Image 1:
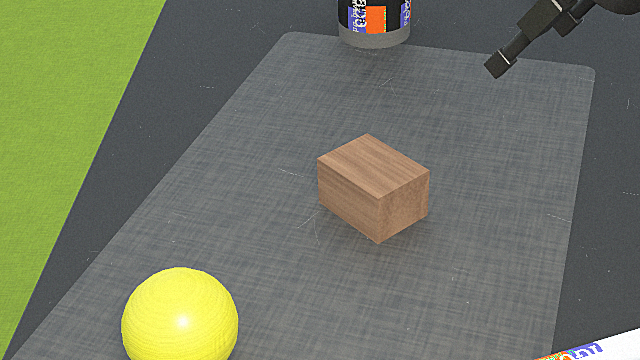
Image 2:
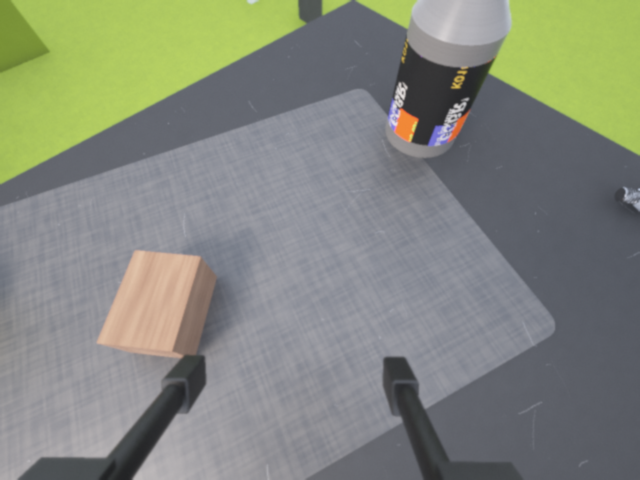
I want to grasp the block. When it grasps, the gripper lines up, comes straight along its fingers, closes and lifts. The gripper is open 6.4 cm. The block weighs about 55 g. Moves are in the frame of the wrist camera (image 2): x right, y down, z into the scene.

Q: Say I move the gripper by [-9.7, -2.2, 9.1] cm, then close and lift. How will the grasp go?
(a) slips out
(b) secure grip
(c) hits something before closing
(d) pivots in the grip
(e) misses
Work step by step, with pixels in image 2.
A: Open fingertips: [108, 278] and [206, 279]
Their height above the table: 2.6 cm
Way in: clear.
The fingers overlap it by 1.5 cm from their tips.
Width at the pads: 4.4 cm
Once gripped, the pads press on it head-on.
Weight: about 55 g
Center of mass: [164, 305]
The pads can hold that.
Answer: b
